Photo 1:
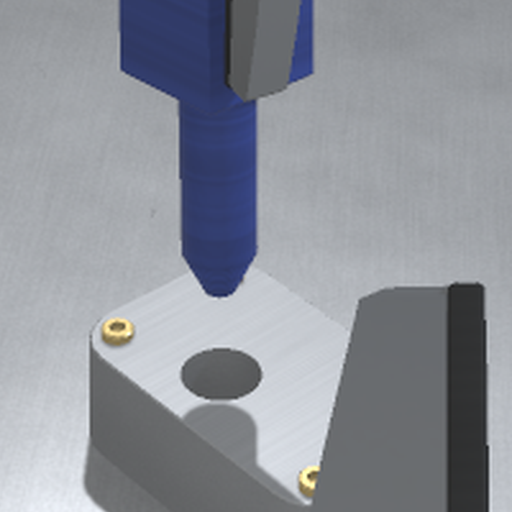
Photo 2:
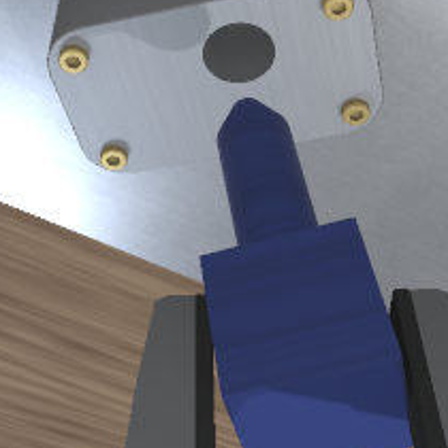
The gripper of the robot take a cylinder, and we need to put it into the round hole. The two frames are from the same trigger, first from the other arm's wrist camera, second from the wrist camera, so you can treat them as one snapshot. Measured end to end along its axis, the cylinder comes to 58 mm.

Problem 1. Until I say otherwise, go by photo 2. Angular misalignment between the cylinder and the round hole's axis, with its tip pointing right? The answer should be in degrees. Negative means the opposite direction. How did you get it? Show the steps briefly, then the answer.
Tip at (246, 109)
50 mm back along its center line: (311, 370)
If it were straight, that would be at (266, 369)
The difference has a component of 45.2 px right
At about 8.44 px/mm, that's 45.2 / 8.44 = 5.4 mm
Its tail end leans asin(5.4 / 50) = 6° that way, so its tip points left
=> -6
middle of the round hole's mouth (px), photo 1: (221, 374)
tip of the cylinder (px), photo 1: (220, 289)
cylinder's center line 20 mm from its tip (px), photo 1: (218, 173)
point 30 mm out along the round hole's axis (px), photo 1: (227, 216)
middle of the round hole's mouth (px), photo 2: (238, 53)
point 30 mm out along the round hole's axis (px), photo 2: (246, 168)
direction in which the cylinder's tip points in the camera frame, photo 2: [-0.13, -0.66, 0.74]
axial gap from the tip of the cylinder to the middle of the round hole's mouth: 16.3 mm
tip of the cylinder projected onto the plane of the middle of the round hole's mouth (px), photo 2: (242, 51)
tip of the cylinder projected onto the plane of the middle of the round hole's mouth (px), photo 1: (217, 372)
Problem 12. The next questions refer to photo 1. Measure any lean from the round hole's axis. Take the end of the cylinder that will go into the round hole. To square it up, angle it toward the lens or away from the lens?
Away from the lens
